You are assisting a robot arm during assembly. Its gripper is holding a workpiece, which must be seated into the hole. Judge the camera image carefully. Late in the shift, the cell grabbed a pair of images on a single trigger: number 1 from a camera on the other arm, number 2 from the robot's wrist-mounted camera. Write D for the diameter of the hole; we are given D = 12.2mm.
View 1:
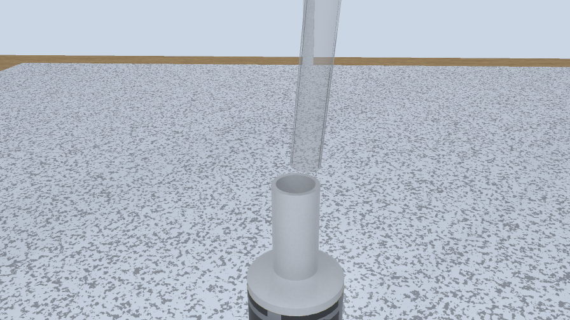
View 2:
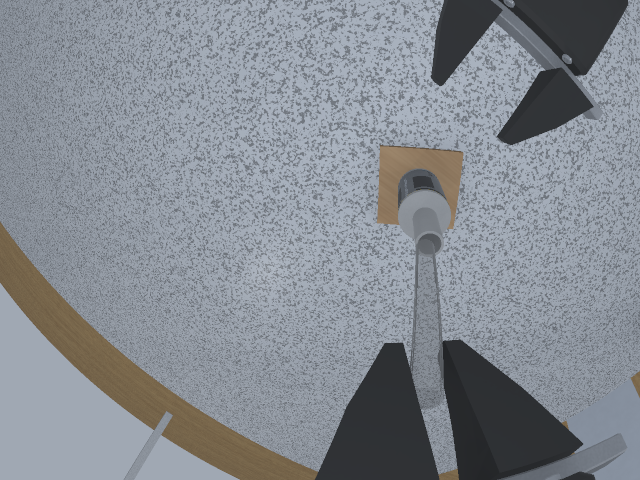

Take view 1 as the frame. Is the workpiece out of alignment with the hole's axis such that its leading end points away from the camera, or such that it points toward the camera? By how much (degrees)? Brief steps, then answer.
If it were straight, the workpiece would be seen about 65° from end-on
It's seen about 63° from end-on
Its rear end leans 65 - 63 = 2° toward the camera, so its leading end points away from the camera
Answer: Away, 2°

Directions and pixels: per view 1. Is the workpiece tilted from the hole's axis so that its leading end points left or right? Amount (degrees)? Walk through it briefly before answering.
Leading end at [305, 165]
30 mm back along its center line: [315, 68]
If it were straight, that would be at [306, 67]
The difference has a component of 9.2 px right
At about 3.64 px/mm, that's 9.2 / 3.64 = 2.5 mm
Its rear end leans asin(2.5 / 30) = 5° that way, so its leading end points left
Answer: Left, 5°

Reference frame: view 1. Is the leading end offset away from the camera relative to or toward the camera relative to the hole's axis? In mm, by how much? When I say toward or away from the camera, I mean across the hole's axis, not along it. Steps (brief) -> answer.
View 1: leading end at [305, 165], hole at [295, 183]
View 2: leading end at [424, 248], hole at [429, 244]
Let g be the gap along the axis, d the offset away from view 1's camera, and s the offset to the right in view 1
s ≈ 2.9 mm
In view 1 it looks 5.6 mm out along the axis: 0.89 g + 0.46 d - 0.01 s = 5.6
In view 2 it looks -2.5 mm across the axis (right is positive): -0.78 d - 0.62 s = -2.5
Solving: g = 5.9 mm, d = 0.9 mm
Answer: Away, 0.9 mm

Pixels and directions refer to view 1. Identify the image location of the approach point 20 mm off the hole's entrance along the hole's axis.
[295, 122]

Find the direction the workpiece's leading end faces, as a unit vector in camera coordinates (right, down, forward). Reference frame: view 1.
[-0.07, 0.89, 0.44]

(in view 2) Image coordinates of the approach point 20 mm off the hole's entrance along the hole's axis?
[432, 265]

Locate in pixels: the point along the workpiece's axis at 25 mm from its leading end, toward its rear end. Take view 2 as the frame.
[426, 273]

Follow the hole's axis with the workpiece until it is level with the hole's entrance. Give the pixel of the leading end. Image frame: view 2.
[424, 242]

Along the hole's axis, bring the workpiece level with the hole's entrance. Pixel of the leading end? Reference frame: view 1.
[305, 182]

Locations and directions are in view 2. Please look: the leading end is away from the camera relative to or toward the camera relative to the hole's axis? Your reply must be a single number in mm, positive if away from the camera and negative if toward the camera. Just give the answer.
-1.6

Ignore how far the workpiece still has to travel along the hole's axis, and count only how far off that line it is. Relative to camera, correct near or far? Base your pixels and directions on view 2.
Far
